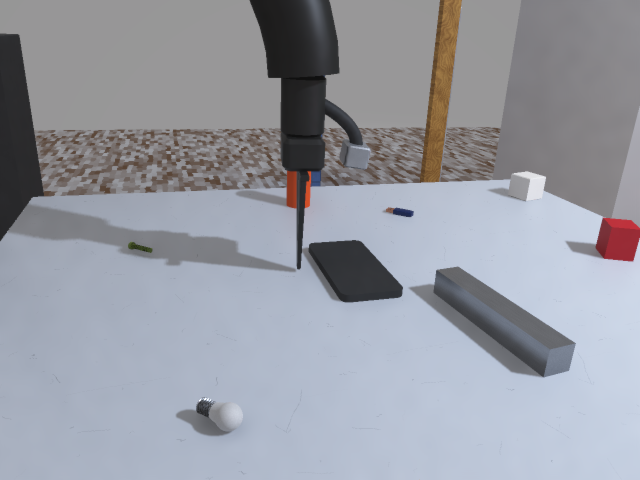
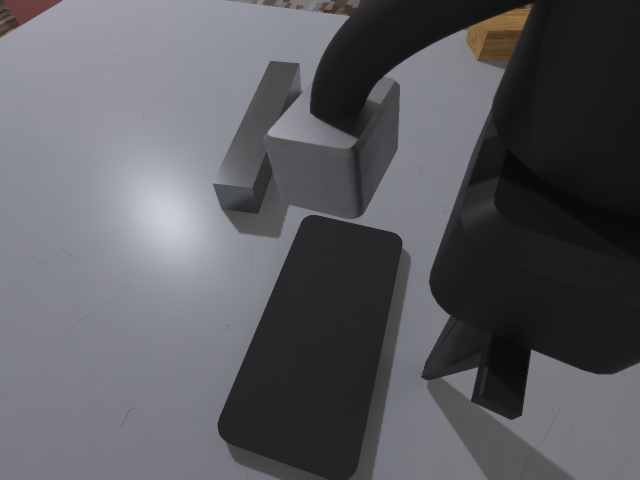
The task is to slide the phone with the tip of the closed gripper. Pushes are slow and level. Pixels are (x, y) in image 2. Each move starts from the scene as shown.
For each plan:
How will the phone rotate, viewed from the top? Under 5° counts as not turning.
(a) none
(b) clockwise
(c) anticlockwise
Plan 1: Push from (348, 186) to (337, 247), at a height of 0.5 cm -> a
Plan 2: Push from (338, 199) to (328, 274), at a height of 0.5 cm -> a
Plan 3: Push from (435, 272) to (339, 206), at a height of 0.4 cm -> c
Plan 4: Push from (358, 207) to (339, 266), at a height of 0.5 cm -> a
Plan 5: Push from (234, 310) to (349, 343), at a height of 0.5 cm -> c
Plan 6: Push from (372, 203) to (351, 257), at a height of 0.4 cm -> a
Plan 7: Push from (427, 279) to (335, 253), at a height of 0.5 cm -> c
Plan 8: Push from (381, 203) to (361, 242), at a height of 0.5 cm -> a
